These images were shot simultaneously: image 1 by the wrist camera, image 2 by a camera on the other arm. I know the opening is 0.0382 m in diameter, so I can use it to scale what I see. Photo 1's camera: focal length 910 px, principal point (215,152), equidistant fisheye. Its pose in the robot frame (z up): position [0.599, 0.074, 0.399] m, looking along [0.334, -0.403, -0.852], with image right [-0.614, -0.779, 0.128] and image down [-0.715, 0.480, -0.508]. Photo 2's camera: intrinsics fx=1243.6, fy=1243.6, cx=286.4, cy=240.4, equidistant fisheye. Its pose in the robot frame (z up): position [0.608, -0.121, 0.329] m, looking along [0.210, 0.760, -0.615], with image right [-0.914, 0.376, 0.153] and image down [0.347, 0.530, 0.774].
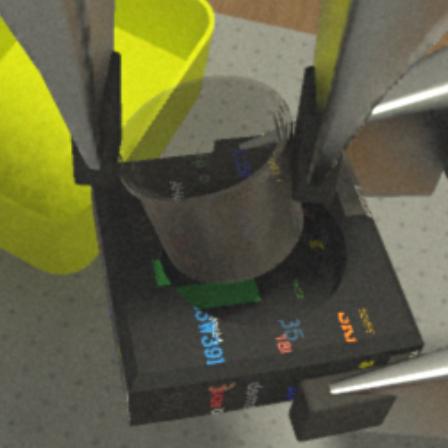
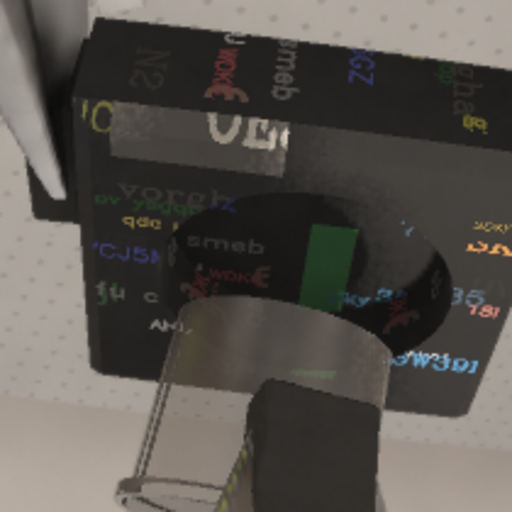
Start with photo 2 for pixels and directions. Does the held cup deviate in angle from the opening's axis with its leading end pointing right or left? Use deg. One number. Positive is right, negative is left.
6
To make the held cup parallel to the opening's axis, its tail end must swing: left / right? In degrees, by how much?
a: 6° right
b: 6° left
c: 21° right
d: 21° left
a
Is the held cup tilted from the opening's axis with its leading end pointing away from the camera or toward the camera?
Toward
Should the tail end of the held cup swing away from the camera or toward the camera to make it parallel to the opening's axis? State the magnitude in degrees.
Toward, 16°
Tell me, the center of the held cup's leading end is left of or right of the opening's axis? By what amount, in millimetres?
Left, 1.8 mm
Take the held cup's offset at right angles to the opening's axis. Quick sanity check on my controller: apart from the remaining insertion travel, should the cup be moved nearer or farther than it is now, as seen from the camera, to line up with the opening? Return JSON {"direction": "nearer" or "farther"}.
{"direction": "nearer"}
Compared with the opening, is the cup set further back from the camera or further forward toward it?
Further back
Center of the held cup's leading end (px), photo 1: (233,227)
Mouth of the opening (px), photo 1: (253,246)
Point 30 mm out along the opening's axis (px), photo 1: (268,142)
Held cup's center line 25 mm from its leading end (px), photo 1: (201,136)
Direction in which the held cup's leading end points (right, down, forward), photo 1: [0.24, 0.70, 0.67]
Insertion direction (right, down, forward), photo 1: [-0.06, 0.69, 0.72]
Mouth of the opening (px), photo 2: (304,289)
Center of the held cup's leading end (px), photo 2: (285,338)
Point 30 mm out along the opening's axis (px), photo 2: (283,499)
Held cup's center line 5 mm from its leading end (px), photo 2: (276,375)
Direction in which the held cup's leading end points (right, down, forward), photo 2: [0.21, -0.90, 0.37]
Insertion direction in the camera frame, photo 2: [0.09, -0.78, 0.62]
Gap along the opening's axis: 5.0 mm
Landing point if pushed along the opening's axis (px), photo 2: (288,306)
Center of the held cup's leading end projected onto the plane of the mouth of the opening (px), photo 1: (231,243)
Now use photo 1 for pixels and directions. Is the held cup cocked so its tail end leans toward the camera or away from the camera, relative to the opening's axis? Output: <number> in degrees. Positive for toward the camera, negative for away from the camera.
0
